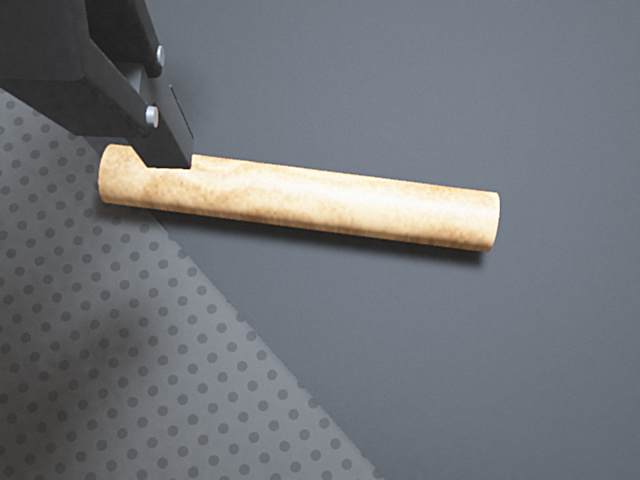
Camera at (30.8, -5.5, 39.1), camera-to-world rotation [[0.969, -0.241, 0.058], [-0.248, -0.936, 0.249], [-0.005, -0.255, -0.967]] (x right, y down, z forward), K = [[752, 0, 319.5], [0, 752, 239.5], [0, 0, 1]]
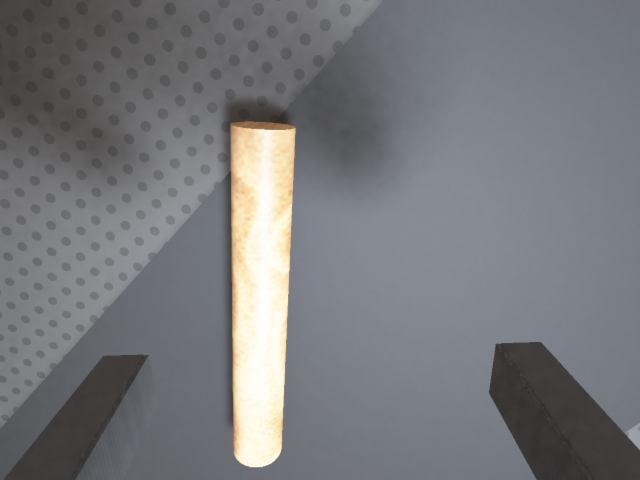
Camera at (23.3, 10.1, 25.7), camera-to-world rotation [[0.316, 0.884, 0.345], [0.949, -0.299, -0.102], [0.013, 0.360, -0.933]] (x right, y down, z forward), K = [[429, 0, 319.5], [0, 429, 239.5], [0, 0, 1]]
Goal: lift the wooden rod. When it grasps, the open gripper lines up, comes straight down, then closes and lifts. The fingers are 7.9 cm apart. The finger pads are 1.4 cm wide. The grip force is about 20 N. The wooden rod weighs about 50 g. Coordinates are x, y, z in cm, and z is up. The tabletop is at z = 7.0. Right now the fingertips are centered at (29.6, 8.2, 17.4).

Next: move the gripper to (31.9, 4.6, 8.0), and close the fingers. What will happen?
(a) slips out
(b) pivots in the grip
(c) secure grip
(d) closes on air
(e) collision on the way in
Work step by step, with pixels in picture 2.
Open fingertips: (176, 305) and (345, 299)
Their height above the table: 1.0 cm
Way in: clear.
The fingers overlap it by 1.5 cm from their tips.
Width at the pads: 2.6 cm
Once gripped, the pads press on it about 5° from head-on.
Weight: about 50 g
Center of mass: (260, 310), 0.3 cm horizontally from the middle of where it's gripped
The pads can hold that.
Answer: c

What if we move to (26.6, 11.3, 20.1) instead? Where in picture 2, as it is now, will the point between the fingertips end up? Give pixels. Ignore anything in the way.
(460, 276)

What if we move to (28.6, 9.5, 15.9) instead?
(358, 290)
